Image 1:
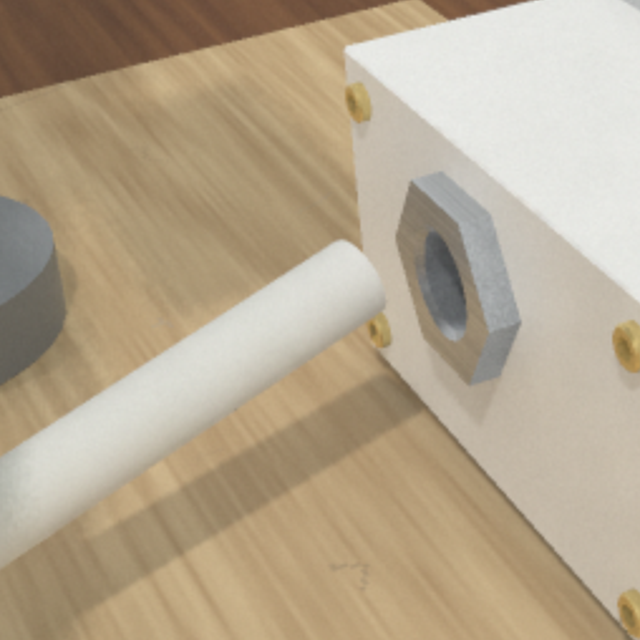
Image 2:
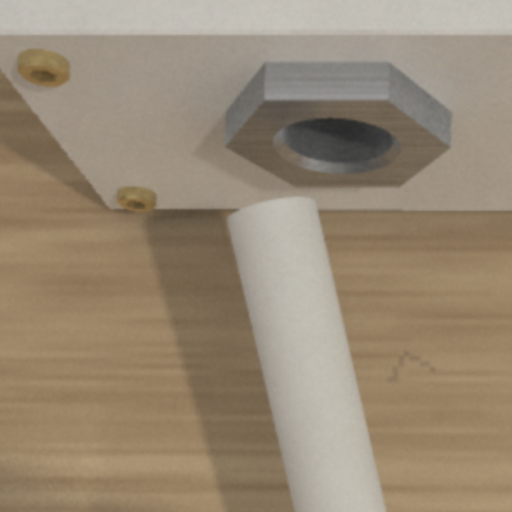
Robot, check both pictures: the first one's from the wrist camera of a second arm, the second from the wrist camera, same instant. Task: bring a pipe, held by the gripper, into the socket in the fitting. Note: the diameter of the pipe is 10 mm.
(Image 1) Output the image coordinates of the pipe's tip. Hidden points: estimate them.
[358, 276]
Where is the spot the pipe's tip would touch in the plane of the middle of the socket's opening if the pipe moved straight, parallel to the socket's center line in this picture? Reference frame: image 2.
[273, 148]
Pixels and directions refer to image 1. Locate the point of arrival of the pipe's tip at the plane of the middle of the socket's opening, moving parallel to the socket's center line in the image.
[414, 260]
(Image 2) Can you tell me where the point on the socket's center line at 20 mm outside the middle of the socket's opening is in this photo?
[332, 322]
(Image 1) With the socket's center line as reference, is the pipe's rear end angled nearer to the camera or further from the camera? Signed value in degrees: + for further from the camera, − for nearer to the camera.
-6
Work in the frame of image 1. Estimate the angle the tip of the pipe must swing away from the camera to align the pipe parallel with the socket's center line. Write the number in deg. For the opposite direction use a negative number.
-6
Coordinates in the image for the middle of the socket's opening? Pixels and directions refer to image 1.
[439, 283]
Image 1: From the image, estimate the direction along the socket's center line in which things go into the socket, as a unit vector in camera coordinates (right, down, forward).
[0.89, -0.26, 0.37]
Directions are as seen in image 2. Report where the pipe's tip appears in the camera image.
[271, 211]
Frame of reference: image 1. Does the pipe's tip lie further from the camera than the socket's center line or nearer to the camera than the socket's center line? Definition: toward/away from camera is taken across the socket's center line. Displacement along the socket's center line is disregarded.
Further
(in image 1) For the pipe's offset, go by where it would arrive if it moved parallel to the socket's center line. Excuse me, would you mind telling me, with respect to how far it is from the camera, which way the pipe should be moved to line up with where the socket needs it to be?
Nearer the camera
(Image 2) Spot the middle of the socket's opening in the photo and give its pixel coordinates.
[337, 147]
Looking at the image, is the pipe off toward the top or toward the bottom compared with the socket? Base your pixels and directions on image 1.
It's off toward the top of the image.
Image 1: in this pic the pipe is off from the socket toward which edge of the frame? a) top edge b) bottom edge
a
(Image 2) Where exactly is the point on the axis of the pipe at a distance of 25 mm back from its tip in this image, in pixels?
[322, 431]
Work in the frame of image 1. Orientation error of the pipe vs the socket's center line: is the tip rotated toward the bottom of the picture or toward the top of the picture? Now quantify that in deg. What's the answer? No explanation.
Up, 16 degrees
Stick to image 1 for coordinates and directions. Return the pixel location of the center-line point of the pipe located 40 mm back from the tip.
[78, 461]
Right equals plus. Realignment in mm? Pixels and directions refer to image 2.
7 mm
